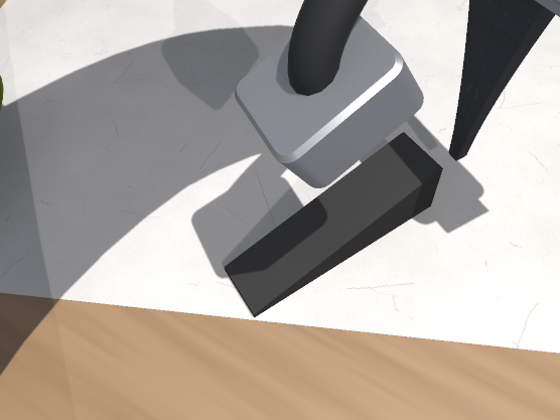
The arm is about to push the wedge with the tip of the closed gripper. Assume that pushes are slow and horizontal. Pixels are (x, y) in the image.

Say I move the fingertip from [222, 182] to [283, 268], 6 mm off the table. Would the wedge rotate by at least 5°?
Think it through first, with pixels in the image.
In the image, it goes mostly down.
The center of mass is at [356, 211]. Projected to the push's height, it's at [355, 216].
The push's line passes left of the center of mass.
Pushing down, left of the center of mass, turns it counterclockwise.
Answer: Yes
